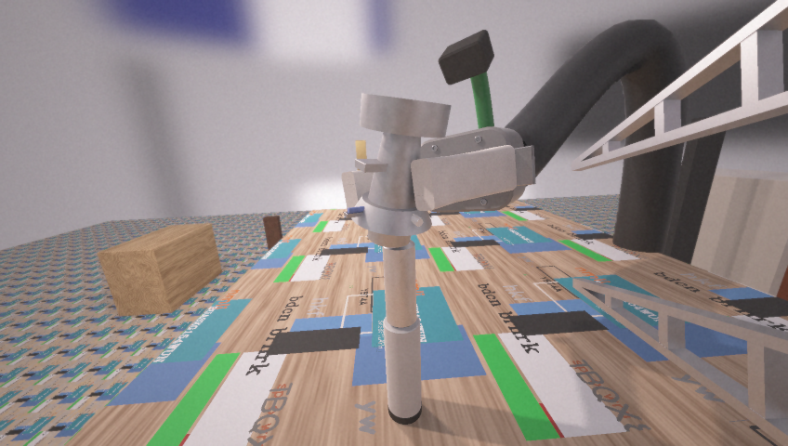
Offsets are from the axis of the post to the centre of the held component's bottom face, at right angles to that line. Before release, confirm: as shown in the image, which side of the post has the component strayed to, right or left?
Left
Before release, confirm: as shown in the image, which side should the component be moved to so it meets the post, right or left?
Right
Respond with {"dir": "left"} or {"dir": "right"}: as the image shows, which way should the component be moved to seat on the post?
{"dir": "right"}
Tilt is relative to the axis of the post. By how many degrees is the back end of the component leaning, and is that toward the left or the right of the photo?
9°, toward the right.
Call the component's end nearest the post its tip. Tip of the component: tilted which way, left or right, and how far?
9° to the left
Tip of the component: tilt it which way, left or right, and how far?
9° to the right
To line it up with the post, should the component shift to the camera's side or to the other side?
the other side
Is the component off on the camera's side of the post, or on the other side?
the camera's side
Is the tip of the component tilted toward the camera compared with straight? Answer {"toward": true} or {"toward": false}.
{"toward": false}
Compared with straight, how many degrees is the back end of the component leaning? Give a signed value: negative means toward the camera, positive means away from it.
-9°
